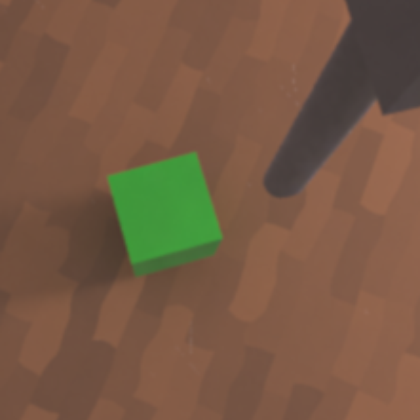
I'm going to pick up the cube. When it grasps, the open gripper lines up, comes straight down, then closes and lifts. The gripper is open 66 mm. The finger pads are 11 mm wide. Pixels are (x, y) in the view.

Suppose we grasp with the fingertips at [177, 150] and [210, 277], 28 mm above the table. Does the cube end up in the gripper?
Yes.
